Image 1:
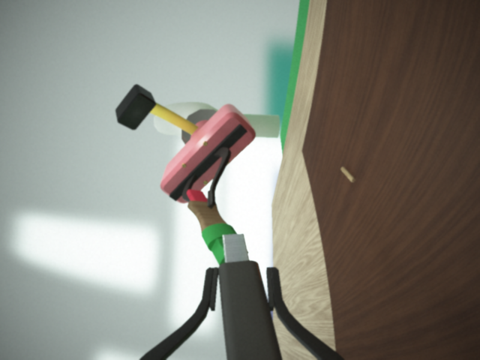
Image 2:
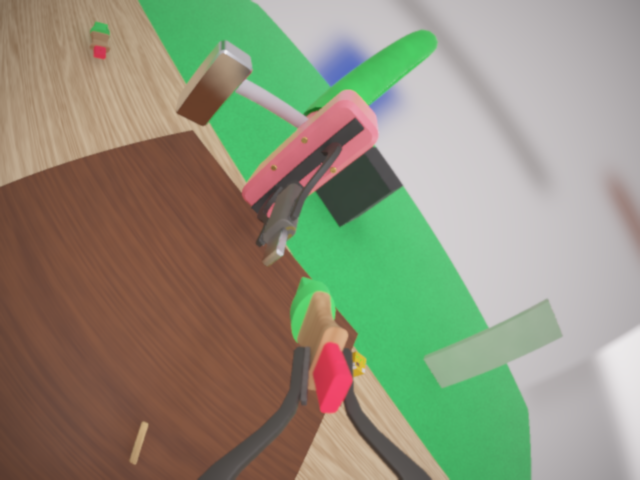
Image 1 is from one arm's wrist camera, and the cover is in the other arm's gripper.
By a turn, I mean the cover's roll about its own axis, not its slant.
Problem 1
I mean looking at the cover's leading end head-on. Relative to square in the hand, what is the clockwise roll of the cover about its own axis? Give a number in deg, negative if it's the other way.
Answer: -18
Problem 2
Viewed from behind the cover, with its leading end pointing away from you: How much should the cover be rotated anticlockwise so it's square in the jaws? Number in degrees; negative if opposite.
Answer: 18
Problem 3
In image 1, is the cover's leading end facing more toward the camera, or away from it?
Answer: toward
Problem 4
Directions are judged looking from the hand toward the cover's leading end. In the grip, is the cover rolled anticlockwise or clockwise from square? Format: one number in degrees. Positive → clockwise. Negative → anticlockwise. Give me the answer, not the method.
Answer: 18
